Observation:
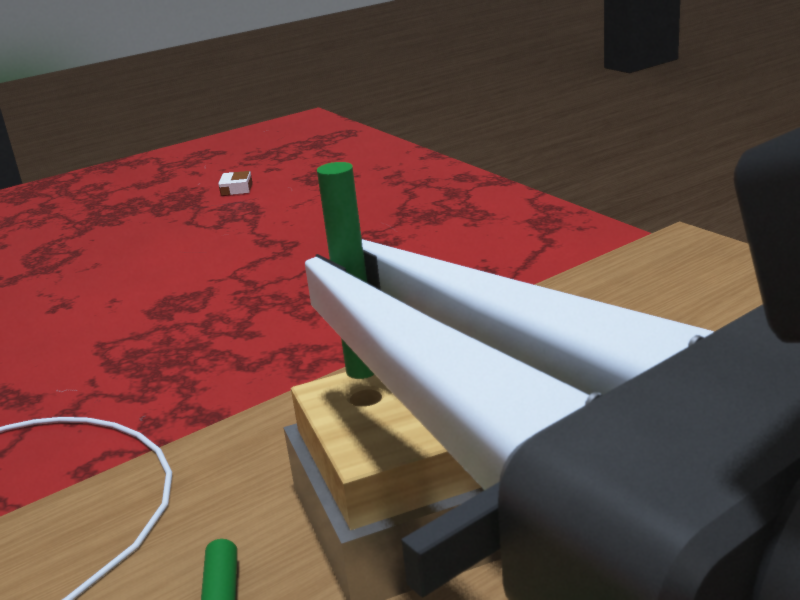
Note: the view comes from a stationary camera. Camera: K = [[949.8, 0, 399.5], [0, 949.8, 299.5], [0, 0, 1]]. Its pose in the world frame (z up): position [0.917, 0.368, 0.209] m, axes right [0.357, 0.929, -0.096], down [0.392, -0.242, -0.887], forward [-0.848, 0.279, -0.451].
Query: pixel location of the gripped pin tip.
[362, 370]
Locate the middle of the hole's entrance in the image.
[365, 395]
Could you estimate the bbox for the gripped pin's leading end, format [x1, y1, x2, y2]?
[346, 362, 378, 379]
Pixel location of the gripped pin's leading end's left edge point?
[346, 372]
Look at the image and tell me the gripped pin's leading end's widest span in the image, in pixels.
32 px
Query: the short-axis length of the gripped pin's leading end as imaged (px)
17 px
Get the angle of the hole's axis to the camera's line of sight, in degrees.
58°
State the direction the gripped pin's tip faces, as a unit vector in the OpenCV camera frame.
[0.10, 0.89, 0.45]
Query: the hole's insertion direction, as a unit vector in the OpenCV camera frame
[0.10, 0.89, 0.45]
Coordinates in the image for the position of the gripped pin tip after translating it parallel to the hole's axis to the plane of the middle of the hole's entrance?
[365, 395]
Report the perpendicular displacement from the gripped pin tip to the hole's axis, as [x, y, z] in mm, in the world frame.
[0.0, 0.0, 0.0]
